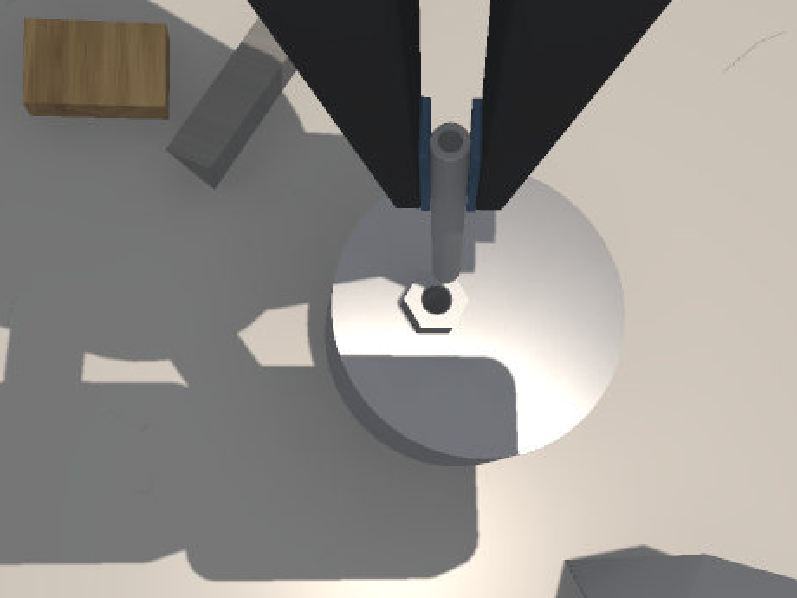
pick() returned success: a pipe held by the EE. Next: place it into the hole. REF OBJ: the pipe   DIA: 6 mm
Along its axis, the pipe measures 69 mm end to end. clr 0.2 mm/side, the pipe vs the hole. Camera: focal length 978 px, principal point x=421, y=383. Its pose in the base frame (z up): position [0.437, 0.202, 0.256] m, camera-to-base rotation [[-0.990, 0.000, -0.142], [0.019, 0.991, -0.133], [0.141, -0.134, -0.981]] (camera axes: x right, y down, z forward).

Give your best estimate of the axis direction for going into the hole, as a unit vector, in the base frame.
[0.00, 0.00, -1.00]
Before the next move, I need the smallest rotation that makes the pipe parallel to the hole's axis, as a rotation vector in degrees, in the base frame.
[-2, -9, 0]
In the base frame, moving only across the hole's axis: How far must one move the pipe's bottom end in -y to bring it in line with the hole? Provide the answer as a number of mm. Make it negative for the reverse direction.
-4.1
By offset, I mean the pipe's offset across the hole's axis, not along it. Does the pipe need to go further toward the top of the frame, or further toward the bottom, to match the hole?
Further toward the bottom
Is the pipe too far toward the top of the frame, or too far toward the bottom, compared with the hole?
Too far toward the top
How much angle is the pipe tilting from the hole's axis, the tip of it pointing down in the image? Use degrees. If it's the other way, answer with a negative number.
1
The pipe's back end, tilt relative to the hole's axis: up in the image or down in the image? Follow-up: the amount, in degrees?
up, 1°
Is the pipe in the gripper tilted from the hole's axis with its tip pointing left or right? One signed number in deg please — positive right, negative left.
9
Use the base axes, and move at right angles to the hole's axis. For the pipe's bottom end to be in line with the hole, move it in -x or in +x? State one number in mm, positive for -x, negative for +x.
-0.4
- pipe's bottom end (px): x=446, y=269
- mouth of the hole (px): x=436, y=299
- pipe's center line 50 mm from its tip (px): x=448, y=186
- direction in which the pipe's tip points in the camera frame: [0.02, 0.16, 0.99]
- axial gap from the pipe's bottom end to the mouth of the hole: 11.1 mm
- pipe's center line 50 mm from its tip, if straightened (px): x=496, y=194
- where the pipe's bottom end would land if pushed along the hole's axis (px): x=438, y=281
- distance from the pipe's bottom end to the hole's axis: 4.1 mm
